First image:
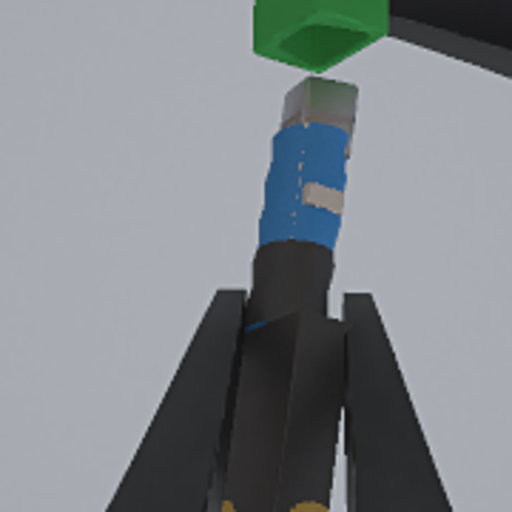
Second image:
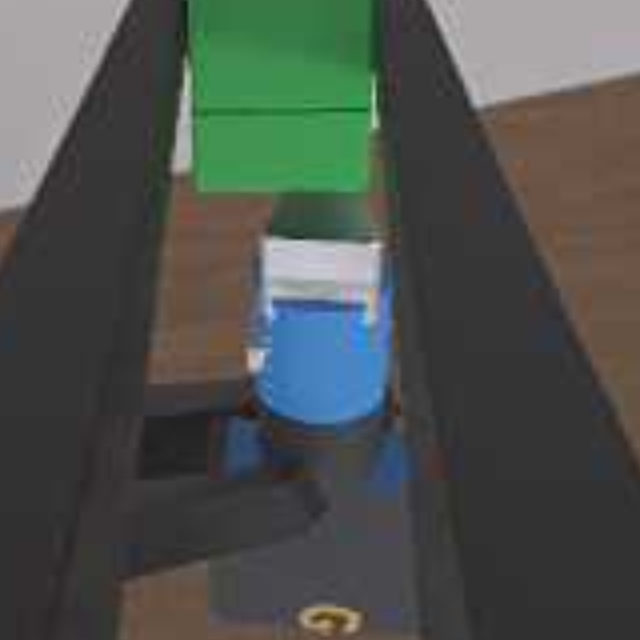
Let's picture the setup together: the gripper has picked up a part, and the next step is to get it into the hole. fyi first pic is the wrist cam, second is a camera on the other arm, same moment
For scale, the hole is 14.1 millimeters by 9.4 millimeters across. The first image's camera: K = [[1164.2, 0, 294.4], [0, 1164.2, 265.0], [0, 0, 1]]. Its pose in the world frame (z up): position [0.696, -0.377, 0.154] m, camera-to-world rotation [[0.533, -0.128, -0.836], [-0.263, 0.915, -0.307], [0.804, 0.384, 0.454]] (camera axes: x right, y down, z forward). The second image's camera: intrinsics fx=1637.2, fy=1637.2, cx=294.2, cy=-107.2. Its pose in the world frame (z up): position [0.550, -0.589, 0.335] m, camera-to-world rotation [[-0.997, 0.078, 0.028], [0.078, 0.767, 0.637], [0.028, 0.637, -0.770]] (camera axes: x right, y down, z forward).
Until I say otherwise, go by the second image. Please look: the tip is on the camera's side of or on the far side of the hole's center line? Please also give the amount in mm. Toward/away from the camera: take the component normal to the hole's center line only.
3 mm to the camera's side
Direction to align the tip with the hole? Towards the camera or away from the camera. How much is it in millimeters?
3 mm away
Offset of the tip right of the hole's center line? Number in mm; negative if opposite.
4
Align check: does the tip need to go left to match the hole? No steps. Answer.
Yes
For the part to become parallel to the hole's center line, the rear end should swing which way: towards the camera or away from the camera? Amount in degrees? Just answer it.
8° towards
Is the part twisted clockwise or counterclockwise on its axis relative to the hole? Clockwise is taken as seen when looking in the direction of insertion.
Counterclockwise
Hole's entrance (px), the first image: (319, 44)
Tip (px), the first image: (318, 92)
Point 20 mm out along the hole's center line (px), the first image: (316, 172)
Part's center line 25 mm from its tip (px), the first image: (295, 246)
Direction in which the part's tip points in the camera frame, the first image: [0.14, -0.94, 0.32]
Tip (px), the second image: (322, 214)
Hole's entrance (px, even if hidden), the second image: (279, 155)
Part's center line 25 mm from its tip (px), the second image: (320, 376)
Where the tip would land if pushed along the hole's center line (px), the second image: (322, 172)
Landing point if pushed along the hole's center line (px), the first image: (319, 60)
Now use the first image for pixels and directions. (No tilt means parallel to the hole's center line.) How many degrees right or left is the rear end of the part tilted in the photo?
7° left.
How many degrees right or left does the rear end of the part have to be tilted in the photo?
7° right.
